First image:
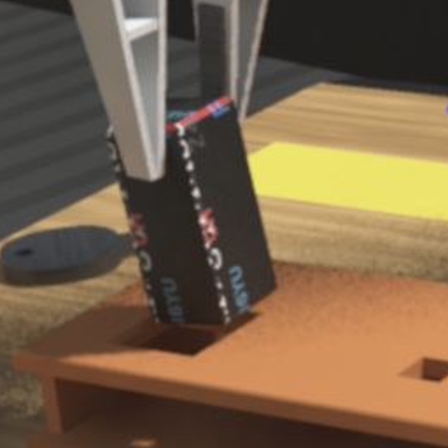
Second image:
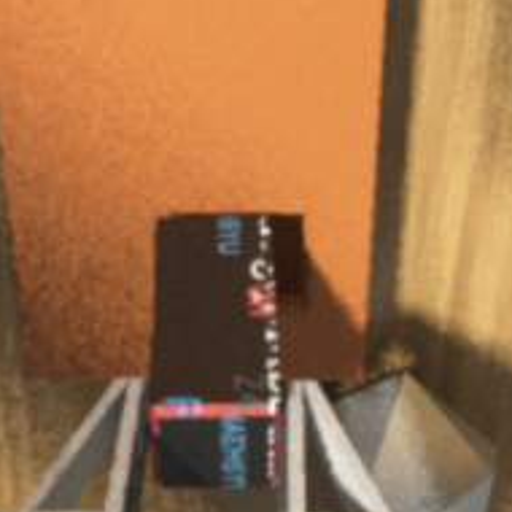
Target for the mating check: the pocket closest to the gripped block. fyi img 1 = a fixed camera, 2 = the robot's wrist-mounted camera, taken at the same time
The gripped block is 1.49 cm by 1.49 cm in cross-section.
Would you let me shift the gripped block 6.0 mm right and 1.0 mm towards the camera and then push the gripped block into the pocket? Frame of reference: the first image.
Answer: Not yet. That move goes the wrong way. Swing the gripped block's rear end 6° right and 3° towards the camera, pivoting on its leading end. Move the gripped block 6.0 mm left and 1.0 mm towards the camera. Then push it straight in.
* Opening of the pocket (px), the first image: (181, 329)
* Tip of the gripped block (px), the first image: (216, 308)
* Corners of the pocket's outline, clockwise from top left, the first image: (114, 341), (172, 306), (249, 318), (191, 354)
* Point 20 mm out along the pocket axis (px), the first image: (166, 213)
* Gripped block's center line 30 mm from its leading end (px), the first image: (174, 134)
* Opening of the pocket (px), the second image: (247, 264)
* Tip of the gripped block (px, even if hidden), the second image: (213, 252)
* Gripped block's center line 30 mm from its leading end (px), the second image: (215, 426)
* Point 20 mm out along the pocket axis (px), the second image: (247, 361)
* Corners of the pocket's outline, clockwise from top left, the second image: (189, 219), (304, 218), (302, 308), (192, 308)
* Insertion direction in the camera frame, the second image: [0.00, -0.55, 0.84]
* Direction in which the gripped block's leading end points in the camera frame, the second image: [-0.03, -0.64, 0.77]
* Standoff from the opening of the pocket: 2.4 mm
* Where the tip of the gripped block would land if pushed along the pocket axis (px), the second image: (213, 241)
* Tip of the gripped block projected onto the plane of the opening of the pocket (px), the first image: (218, 322)
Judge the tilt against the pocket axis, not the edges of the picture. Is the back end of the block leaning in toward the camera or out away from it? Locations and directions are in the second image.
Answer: away
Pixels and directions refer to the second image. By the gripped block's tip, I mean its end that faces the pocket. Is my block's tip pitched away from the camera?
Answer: No.
